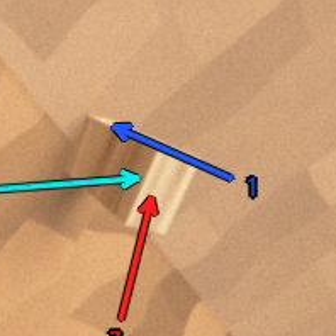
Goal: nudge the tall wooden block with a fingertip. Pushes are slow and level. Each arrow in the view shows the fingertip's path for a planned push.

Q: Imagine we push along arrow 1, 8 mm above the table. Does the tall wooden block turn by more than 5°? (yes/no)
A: yes
